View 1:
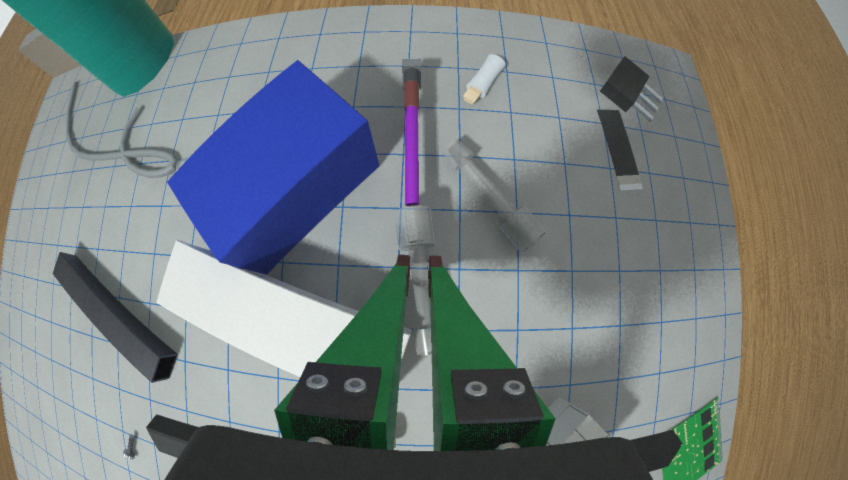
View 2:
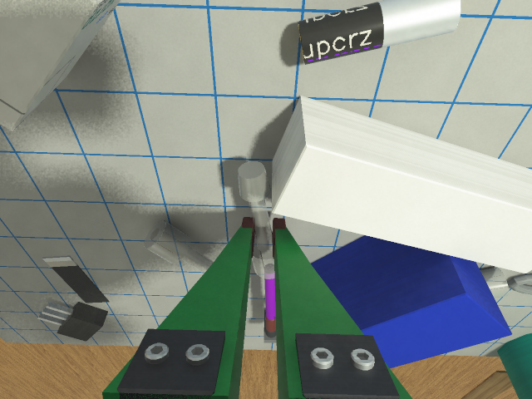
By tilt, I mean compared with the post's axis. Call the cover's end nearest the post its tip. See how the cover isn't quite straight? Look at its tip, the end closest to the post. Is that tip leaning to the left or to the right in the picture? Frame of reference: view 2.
Right
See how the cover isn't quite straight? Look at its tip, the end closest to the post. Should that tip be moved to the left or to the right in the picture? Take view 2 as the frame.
Left
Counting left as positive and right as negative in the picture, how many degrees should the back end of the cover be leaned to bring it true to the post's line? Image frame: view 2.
-6°
